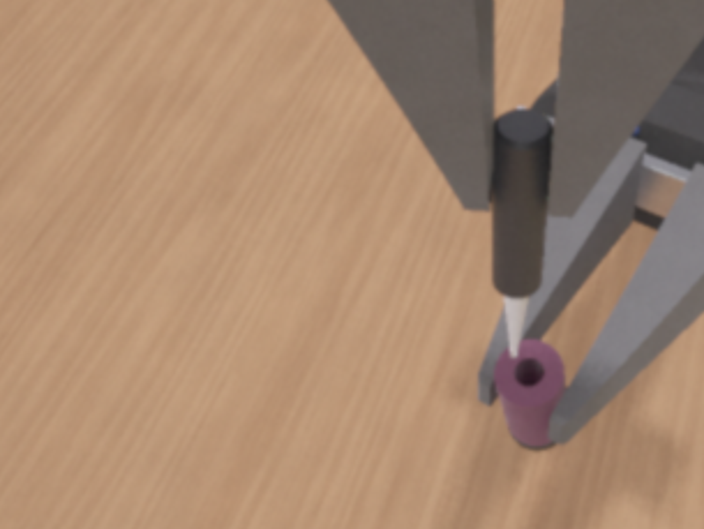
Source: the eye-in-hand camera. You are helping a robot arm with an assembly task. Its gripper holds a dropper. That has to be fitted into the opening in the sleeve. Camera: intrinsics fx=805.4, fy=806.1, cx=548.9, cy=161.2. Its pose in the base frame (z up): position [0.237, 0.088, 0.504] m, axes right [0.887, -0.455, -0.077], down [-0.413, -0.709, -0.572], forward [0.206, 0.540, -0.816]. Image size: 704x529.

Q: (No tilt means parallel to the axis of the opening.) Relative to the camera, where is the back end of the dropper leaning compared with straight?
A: Away from the camera
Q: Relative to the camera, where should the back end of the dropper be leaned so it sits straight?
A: Toward the camera
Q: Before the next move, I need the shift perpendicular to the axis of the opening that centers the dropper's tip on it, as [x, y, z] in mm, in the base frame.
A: [3.2, 0.3, -0.1]
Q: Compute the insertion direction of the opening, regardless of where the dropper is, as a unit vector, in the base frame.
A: [-0.04, -0.02, -1.00]
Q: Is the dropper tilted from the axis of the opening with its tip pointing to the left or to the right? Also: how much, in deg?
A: Left, 8°
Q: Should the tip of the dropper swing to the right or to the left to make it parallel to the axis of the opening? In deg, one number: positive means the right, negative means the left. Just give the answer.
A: 8
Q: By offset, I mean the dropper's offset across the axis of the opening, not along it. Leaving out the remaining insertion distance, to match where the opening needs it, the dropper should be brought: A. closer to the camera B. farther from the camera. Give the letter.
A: B
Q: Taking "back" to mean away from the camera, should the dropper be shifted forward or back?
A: back
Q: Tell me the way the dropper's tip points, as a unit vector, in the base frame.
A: [-0.20, -0.10, -0.97]
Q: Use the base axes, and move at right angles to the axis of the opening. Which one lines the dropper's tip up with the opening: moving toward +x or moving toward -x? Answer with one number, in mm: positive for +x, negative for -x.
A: 3
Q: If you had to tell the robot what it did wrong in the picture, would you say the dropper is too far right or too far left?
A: I'd say it's too far left.
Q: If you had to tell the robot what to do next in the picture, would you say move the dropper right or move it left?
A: I'd say move it right.
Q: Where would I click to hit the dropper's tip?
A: (513, 355)
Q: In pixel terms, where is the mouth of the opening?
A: (529, 372)
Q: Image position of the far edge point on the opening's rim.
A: (526, 358)
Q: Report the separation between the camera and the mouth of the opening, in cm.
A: 22.2 cm
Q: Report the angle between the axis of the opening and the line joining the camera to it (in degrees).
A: 23°
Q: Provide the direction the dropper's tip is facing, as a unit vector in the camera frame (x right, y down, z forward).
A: [-0.05, 0.71, 0.70]
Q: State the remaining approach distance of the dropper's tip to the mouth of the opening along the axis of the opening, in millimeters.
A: 15 mm
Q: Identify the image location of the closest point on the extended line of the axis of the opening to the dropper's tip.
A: (524, 348)
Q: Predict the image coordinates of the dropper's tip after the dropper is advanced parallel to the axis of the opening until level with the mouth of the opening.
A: (519, 378)
